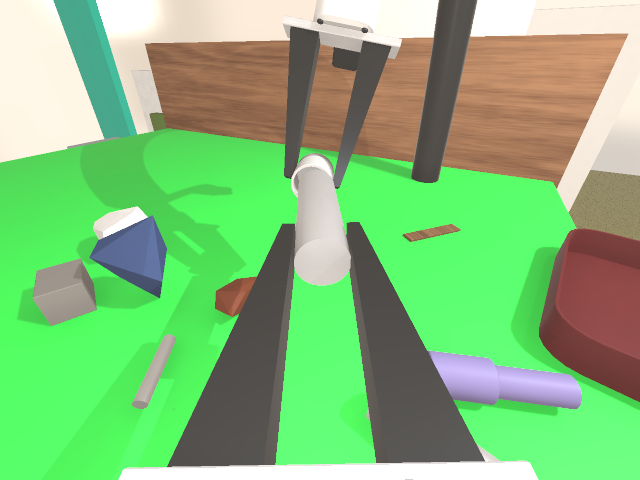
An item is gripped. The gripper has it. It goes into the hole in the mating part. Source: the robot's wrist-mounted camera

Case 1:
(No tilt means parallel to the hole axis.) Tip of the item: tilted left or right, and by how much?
Left by 7°
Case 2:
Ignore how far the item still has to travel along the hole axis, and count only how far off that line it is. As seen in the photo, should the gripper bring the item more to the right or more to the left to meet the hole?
It should bring it more to the left.
